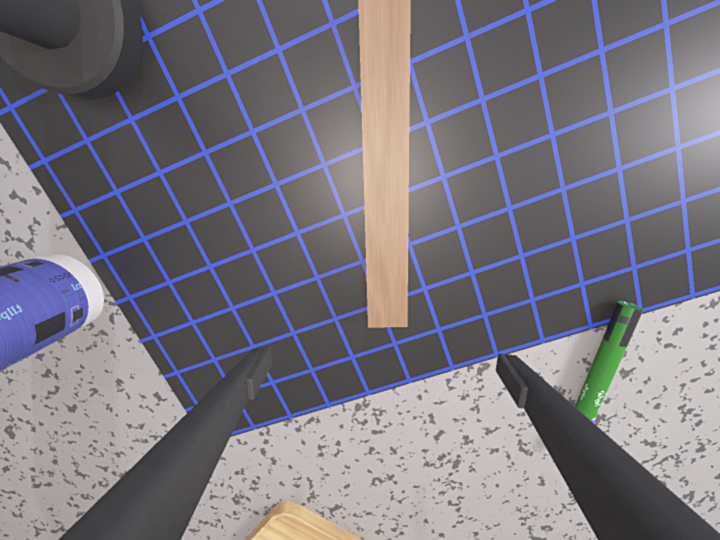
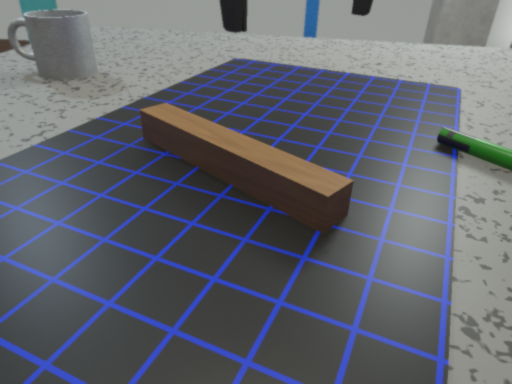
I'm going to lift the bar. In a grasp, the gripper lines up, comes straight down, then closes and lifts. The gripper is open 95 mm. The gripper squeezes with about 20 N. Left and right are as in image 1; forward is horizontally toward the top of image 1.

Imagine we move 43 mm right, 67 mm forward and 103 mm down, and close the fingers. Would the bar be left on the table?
Yes.

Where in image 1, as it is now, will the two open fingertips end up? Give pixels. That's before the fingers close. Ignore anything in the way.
(373, 183) and (518, 185)
